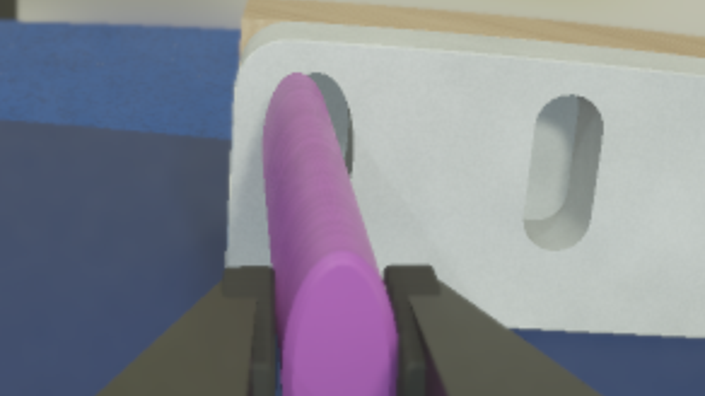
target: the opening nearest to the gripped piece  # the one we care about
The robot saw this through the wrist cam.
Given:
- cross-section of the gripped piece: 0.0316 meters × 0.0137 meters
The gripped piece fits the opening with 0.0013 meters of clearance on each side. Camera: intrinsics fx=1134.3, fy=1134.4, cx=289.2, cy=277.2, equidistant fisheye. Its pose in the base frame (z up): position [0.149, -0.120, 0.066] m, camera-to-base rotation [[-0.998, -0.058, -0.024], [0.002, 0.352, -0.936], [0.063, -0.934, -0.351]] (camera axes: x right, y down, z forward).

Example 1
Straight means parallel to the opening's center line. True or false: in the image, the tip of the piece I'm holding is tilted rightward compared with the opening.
False
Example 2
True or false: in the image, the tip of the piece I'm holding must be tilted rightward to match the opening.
True
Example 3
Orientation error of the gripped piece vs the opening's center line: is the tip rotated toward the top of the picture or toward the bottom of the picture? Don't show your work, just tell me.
up
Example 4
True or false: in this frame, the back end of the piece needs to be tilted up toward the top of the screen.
True
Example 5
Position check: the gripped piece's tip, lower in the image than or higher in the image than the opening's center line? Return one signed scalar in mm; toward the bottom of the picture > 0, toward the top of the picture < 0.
-2.5
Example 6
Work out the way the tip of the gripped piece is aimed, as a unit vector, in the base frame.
[0.05, -1.00, 0.03]
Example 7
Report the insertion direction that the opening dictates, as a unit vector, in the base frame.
[0.00, -1.00, 0.00]
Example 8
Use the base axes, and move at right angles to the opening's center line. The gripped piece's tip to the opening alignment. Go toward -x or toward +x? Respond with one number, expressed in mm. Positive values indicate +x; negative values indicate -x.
-3.3
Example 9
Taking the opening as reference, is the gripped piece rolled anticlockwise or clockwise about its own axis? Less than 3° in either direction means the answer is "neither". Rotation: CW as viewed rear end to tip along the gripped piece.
anticlockwise
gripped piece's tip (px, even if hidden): [296, 150]
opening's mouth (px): [312, 156]
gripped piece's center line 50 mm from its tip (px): [314, 239]
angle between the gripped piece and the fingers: 3°
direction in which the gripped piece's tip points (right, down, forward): [-0.05, -0.38, 0.92]
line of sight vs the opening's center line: 15°
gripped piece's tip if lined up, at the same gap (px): [312, 162]
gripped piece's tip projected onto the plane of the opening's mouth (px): [296, 144]
